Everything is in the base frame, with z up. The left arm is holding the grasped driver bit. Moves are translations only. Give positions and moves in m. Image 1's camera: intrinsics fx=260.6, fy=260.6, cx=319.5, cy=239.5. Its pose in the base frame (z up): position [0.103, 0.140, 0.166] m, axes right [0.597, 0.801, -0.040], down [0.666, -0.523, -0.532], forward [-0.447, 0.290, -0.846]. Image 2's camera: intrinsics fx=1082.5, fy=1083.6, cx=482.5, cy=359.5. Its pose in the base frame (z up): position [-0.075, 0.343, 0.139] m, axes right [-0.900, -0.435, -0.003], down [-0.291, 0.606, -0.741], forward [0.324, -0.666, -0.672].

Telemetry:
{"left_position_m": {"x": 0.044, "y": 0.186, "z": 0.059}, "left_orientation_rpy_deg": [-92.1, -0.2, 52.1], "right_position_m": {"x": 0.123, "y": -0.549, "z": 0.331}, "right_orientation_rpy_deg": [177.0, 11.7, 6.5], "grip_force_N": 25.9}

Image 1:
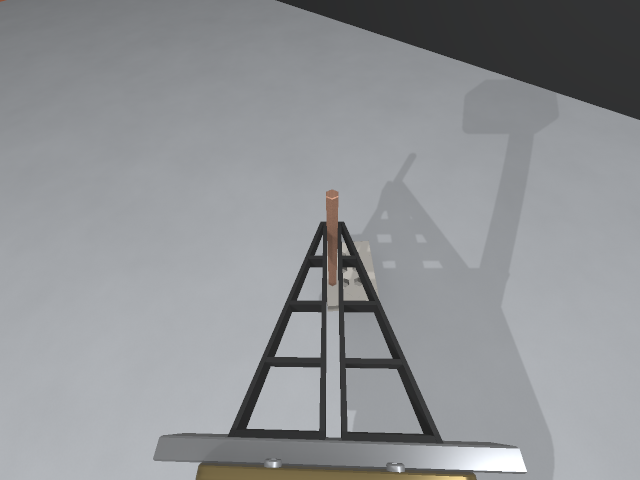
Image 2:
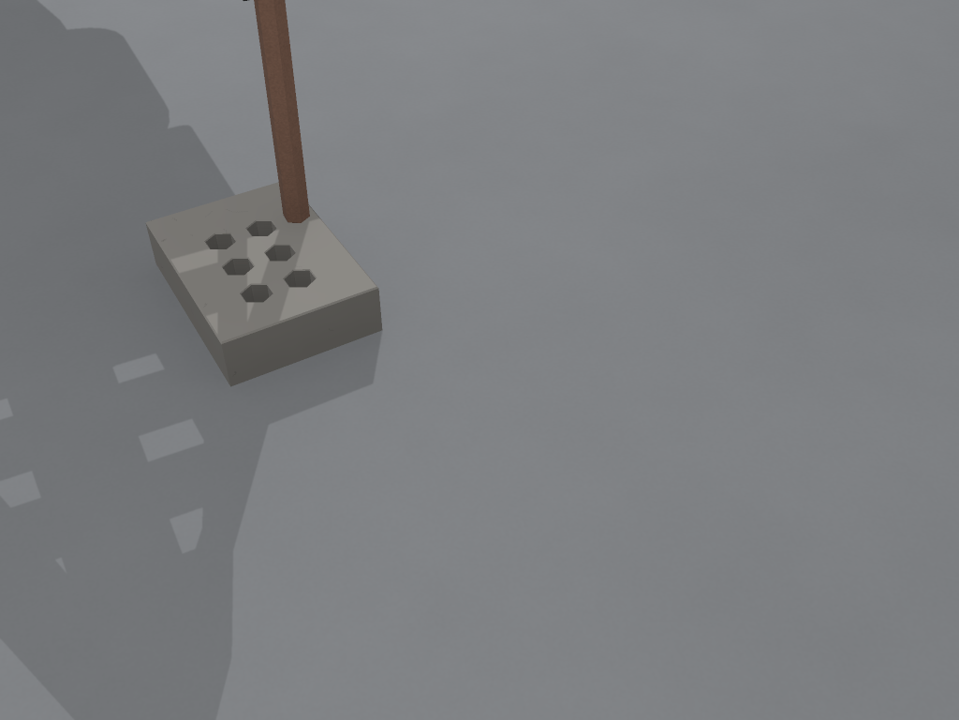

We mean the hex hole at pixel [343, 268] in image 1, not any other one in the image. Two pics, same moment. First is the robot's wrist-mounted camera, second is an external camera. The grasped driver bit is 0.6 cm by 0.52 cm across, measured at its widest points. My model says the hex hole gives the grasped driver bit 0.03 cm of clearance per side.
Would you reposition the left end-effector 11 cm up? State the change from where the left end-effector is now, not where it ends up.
{"x": 0.000, "y": 0.000, "z": 0.110}
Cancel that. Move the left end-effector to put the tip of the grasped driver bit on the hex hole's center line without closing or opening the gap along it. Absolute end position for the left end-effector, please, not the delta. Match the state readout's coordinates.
{"x": 0.040, "y": 0.198, "z": 0.059}
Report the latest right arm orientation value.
[177.0, 11.7, 6.5]
